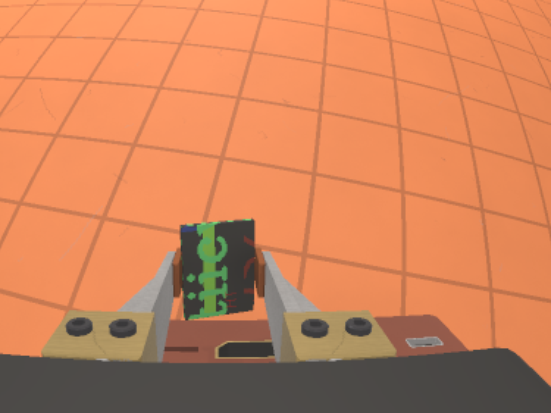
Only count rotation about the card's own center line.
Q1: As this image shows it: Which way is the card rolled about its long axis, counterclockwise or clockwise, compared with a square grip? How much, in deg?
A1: Counterclockwise, 17°
